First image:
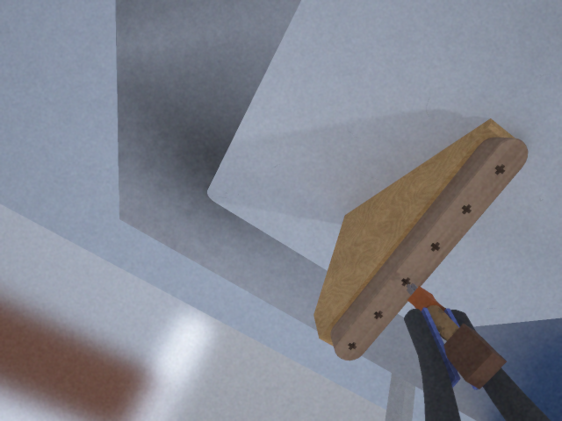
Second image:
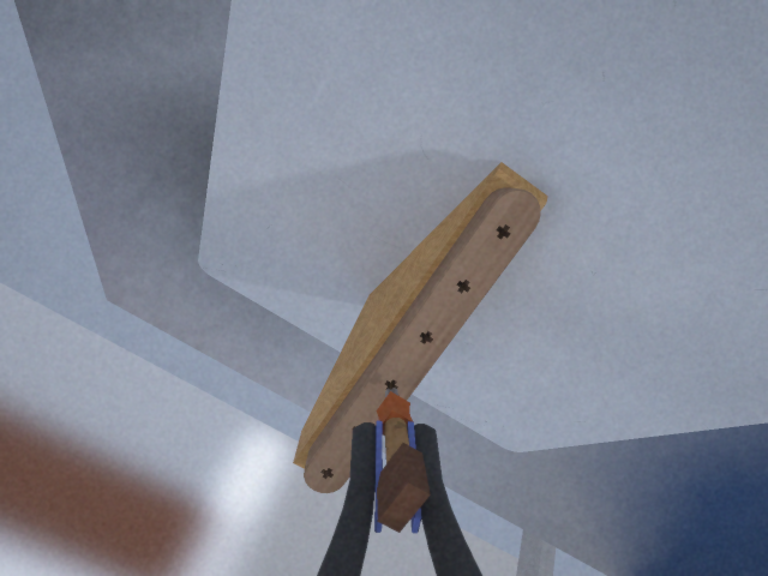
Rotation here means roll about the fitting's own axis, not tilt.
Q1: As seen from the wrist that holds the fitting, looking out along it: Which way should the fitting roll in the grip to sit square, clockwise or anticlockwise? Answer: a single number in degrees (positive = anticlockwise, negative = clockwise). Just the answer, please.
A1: 31
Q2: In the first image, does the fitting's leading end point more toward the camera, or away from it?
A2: Away
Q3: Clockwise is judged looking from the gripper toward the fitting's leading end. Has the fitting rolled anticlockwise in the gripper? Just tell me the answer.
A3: No
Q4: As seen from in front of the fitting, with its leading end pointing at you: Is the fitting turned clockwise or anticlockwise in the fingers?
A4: Anticlockwise
